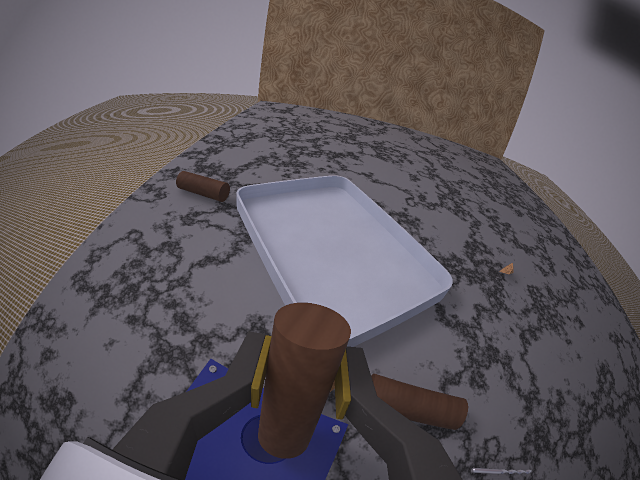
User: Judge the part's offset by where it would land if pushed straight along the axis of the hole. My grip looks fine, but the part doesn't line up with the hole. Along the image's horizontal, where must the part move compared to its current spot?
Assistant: To the left of it.
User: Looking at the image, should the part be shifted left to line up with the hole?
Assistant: Yes
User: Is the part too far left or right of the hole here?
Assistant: right
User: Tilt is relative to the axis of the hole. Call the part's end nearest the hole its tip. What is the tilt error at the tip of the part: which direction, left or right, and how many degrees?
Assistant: Left, 4°
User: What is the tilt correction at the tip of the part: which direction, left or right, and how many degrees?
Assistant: Right, 4°
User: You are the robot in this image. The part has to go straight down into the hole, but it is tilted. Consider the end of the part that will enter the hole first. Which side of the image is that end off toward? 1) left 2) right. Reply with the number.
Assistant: 1
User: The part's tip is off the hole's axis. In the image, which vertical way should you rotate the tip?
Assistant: Up
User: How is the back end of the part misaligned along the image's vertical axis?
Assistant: Tilted up
